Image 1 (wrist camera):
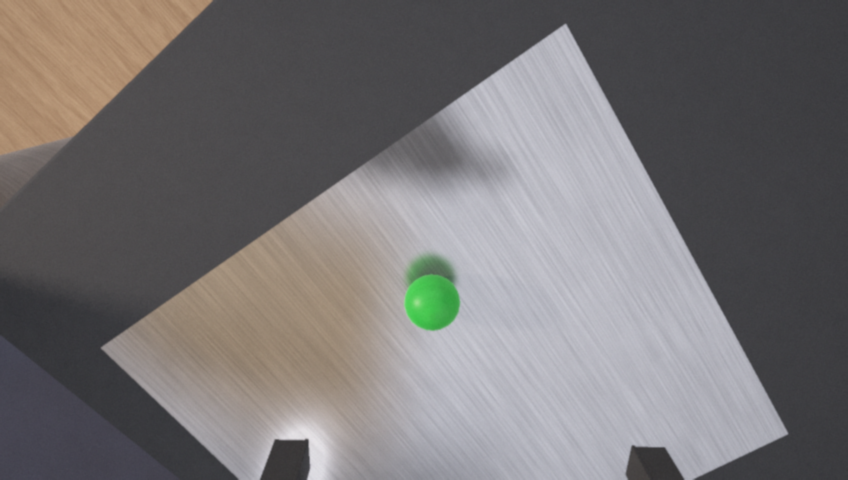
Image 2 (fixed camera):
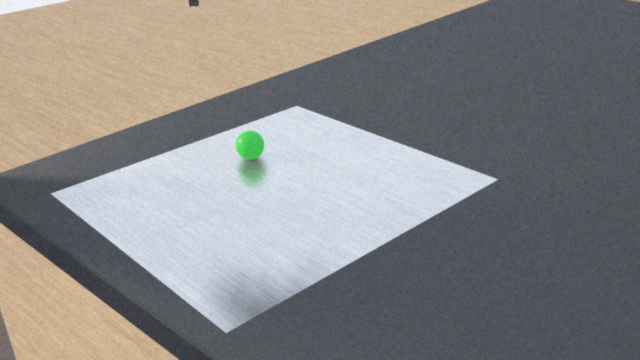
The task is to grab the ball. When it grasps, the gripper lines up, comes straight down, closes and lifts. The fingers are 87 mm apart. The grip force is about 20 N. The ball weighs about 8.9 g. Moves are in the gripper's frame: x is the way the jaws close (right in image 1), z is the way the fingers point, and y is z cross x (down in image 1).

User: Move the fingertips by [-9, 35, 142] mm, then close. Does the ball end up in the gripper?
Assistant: Yes

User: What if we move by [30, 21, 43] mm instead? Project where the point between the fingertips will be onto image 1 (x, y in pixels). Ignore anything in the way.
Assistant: [537, 416]

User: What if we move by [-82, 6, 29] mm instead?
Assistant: [211, 400]
